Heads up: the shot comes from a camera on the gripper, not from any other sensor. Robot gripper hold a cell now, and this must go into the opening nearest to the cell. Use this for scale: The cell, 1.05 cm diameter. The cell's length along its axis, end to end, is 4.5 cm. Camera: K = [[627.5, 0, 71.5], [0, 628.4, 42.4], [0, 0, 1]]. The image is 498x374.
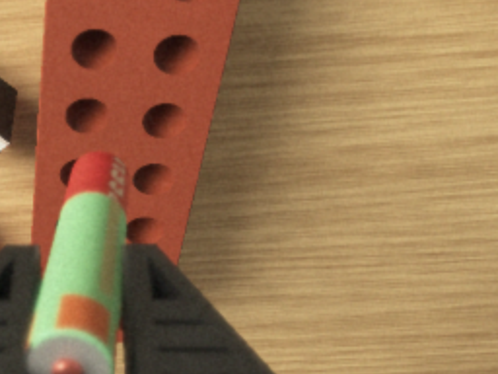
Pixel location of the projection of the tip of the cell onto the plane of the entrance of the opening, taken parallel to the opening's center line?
(94, 59)
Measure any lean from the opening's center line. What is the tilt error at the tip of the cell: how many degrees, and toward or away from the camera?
13.6° away from the camera
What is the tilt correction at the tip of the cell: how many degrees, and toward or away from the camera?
13.6° toward the camera
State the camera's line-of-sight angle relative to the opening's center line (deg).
31.1 degrees
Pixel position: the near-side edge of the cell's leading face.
(100, 151)
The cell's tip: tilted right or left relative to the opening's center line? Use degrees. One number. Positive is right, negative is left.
6.2
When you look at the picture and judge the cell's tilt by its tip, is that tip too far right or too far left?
The tip is too far right.
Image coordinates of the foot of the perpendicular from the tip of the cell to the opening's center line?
(100, 165)
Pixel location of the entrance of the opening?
(94, 49)
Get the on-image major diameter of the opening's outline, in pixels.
48 px
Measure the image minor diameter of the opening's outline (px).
41 px
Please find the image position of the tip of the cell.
(100, 176)
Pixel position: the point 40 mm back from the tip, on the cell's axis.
(73, 343)
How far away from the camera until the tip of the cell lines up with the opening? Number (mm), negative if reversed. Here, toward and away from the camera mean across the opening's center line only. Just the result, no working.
-3
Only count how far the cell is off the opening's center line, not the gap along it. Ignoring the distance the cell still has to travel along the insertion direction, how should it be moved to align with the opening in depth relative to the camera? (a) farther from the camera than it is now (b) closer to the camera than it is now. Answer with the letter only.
b
